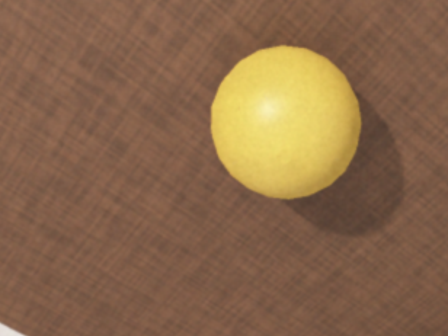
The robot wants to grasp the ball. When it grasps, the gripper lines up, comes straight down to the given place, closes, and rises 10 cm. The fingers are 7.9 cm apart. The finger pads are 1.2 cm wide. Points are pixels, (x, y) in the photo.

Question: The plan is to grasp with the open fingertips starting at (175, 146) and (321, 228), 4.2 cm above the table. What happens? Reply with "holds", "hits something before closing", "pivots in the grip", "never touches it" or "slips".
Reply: slips
